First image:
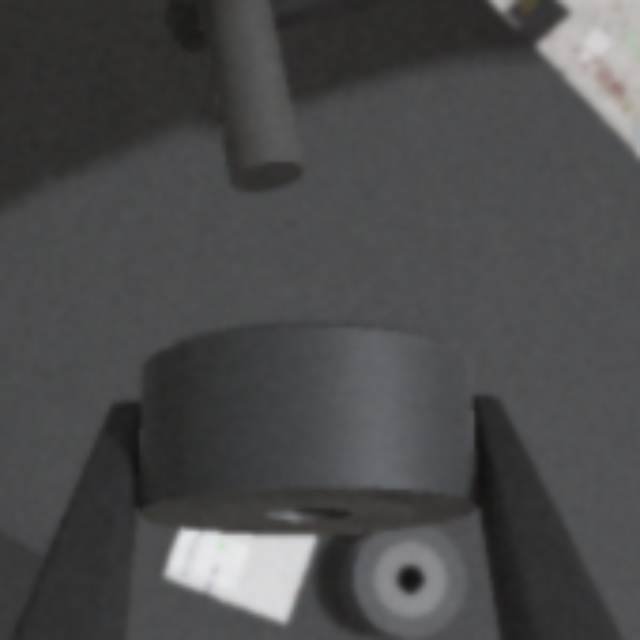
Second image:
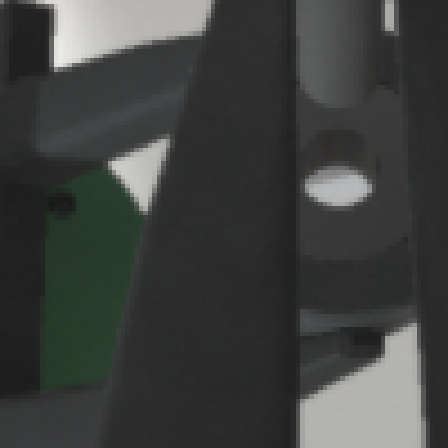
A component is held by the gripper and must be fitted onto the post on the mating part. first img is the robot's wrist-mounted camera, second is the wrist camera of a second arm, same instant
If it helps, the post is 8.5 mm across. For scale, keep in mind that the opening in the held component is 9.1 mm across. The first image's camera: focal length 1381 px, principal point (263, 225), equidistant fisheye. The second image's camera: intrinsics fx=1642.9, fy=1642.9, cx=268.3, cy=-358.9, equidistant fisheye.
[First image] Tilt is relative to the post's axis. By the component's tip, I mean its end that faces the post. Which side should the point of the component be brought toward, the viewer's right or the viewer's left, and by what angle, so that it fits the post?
The viewer's left, 9°
